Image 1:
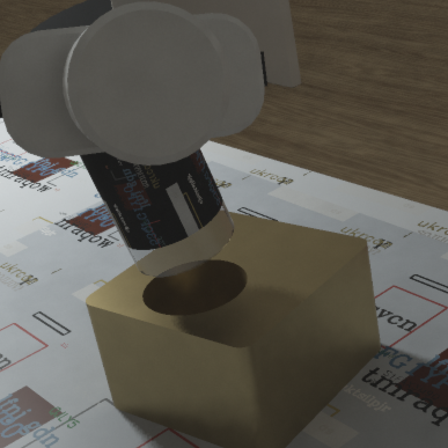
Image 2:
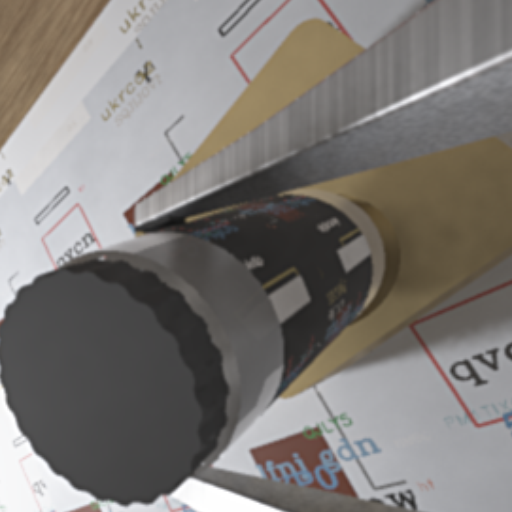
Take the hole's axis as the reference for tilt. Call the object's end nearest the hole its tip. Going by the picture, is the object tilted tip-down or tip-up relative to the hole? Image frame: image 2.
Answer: tip-up

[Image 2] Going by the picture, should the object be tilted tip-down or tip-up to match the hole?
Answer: tip-down

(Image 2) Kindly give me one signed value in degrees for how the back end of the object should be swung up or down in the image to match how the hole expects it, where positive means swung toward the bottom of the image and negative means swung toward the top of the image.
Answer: -12°
